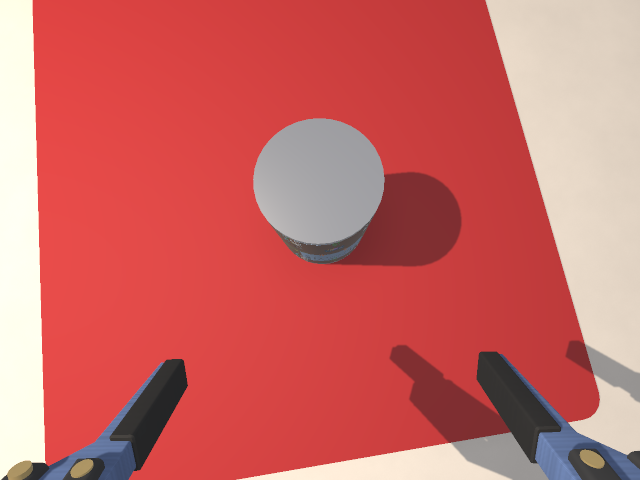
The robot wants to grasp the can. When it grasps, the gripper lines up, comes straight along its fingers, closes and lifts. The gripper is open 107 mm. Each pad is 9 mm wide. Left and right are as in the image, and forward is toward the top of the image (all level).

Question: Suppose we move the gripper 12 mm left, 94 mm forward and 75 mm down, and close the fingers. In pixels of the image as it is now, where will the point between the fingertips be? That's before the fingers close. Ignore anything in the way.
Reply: [309, 188]

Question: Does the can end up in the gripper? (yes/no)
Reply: yes

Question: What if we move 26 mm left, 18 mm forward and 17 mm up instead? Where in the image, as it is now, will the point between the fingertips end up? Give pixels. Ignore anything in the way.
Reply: [251, 320]

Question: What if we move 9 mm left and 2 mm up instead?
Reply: [306, 369]

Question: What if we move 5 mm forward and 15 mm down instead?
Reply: [330, 349]

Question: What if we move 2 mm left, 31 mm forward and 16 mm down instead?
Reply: [324, 285]
